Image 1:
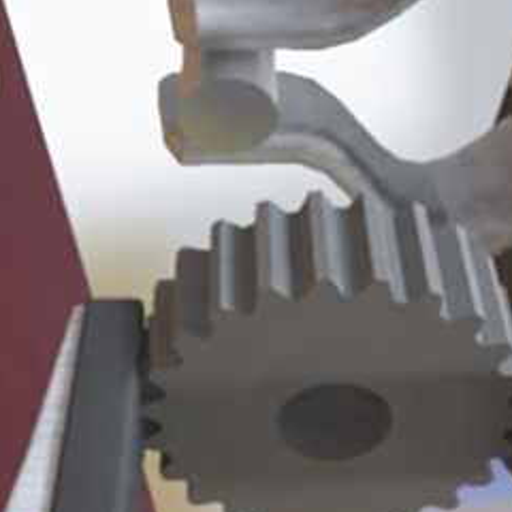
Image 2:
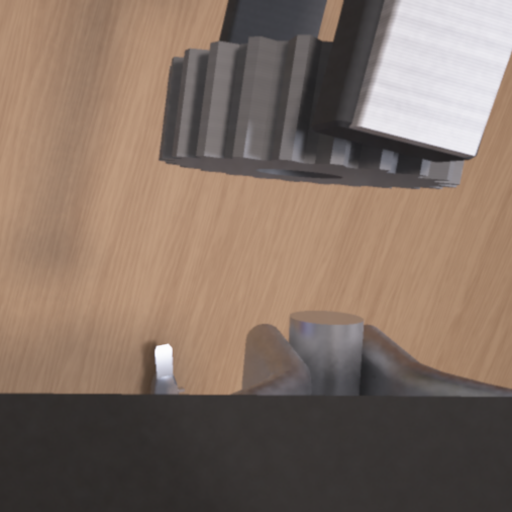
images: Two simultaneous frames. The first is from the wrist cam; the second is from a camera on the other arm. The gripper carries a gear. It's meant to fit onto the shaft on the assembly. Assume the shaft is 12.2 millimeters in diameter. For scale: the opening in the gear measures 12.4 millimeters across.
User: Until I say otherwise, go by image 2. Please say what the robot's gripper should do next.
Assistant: Tilt the gear's tail end 6° to the left and 3° toward the viewer, pivoting on its leading end. Move the gear 5.3 mm to the right and 15.3 mm away from the viewer. Then guide it straight on.
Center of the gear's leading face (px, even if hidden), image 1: (326, 332)
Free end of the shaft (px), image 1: (228, 117)
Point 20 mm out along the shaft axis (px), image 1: (227, 235)
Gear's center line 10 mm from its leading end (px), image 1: (331, 396)
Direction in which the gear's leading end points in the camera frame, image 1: [0.00, -0.64, 0.77]
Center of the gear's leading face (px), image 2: (298, 173)
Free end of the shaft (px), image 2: (326, 317)
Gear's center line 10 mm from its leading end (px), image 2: (309, 104)
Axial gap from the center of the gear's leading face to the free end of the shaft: 24.3 mm
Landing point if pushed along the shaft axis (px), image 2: (290, 334)
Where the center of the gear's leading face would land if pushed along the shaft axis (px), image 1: (316, 185)
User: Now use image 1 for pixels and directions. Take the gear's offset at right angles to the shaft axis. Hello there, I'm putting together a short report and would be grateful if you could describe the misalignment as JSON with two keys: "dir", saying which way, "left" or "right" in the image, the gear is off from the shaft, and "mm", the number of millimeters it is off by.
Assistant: {"dir": "right", "mm": 10.8}
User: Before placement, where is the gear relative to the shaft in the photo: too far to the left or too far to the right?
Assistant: It's too far to the right.
